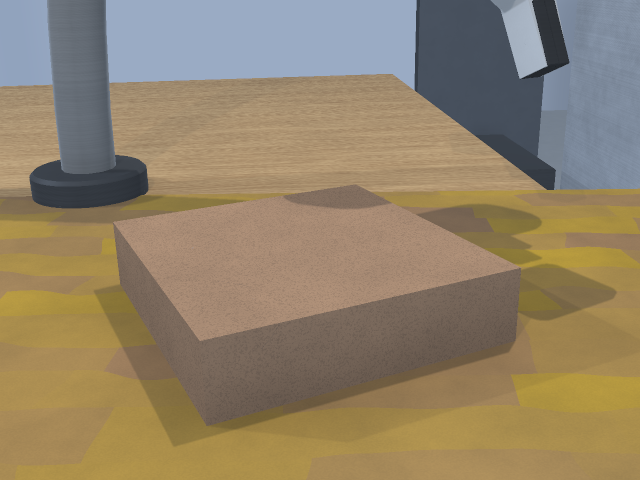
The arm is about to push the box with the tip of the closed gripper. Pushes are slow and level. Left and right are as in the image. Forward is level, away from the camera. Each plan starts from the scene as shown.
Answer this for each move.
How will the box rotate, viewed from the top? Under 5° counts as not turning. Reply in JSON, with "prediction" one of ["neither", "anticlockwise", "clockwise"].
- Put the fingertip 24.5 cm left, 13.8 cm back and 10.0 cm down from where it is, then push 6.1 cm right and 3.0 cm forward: {"prediction": "neither"}
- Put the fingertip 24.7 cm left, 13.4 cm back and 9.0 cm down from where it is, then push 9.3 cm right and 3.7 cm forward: {"prediction": "neither"}
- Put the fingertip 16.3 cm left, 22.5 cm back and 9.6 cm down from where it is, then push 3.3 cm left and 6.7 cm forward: {"prediction": "clockwise"}
